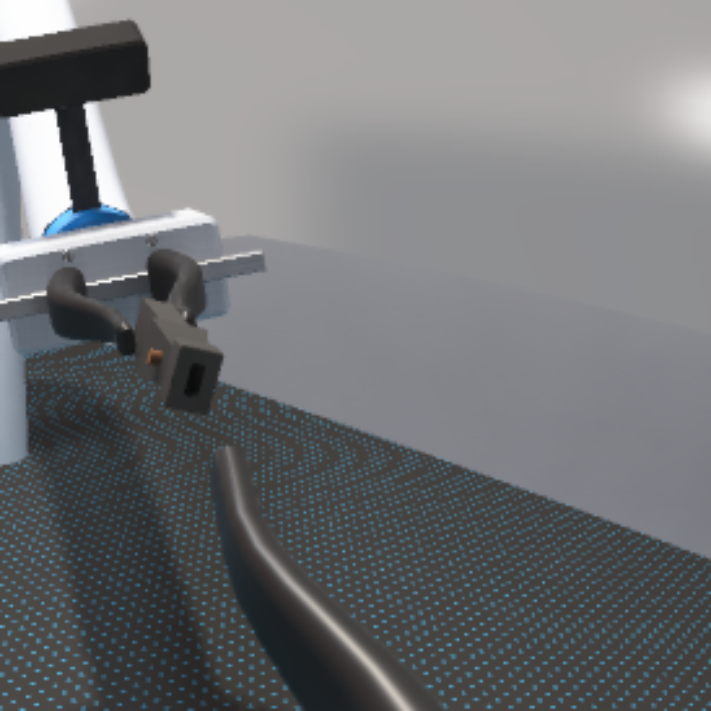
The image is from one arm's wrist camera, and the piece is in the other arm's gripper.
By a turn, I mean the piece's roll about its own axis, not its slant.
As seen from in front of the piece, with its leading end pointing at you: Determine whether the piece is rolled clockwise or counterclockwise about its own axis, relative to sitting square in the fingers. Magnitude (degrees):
24° clockwise
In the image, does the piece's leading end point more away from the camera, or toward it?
toward
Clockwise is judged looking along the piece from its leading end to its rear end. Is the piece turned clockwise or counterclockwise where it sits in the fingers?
clockwise
